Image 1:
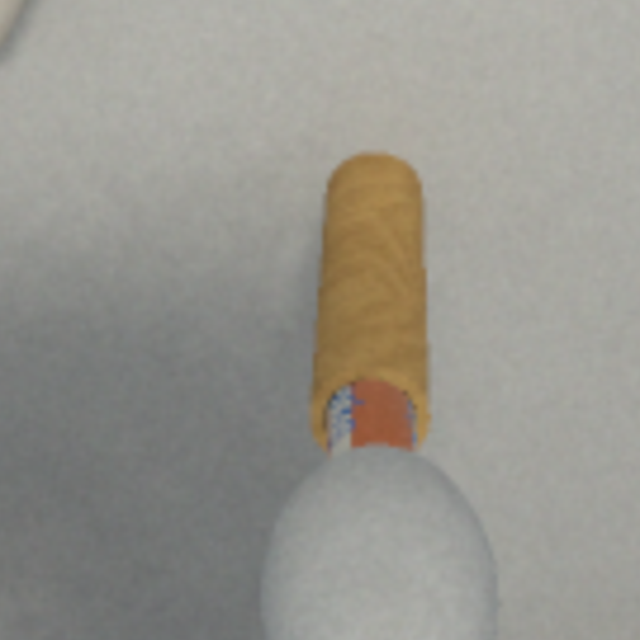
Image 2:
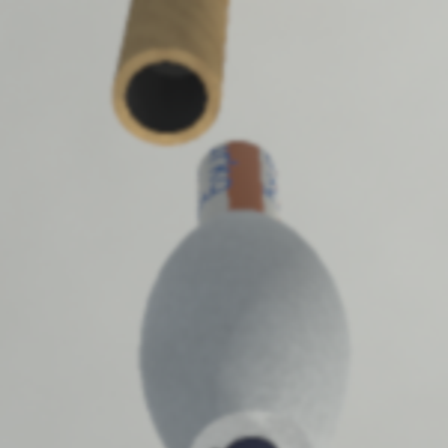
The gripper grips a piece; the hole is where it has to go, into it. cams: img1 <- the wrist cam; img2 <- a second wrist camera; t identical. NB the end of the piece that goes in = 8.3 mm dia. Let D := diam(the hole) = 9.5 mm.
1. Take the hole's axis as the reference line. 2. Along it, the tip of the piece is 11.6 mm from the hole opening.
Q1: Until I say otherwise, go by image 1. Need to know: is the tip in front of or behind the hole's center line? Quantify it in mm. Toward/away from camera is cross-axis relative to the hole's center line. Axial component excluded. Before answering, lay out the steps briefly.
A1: Image 1: tip at (370, 416), hole at (369, 418)
Image 2: tip at (236, 171), hole at (166, 97)
Let g be the gap along the axis, d the offset away from image 1's camera, and s the offset to the right in image 1
s ≈ 0.0 mm
In image 1 it looks -0.2 mm out along the axis: 0.58 g + 0.82 d = -0.2
In image 2 it looks 8.4 mm across the axis (right is positive): -1.0 d - 0.09 s = 8.4
Solving: g = 11.5 mm, d = -8.4 mm
Final answer: in front, 8.4 mm
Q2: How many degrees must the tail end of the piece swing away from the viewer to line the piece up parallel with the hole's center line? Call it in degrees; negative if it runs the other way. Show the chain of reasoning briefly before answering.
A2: If it were straight, the piece would be seen about 35° from end-on
It's seen about 31° from end-on
Its tail end leans 35 - 31 = 4° toward the viewer, so its tip points away from the viewer
Final answer: 4
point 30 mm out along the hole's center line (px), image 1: (365, 627)
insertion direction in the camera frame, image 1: [0.00, -0.31, 0.95]
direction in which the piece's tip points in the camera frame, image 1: [-0.04, -0.23, 0.97]
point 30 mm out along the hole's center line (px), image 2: (142, 261)
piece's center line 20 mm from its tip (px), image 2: (242, 300)
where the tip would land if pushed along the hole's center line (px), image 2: (239, 114)
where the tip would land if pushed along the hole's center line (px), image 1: (371, 346)
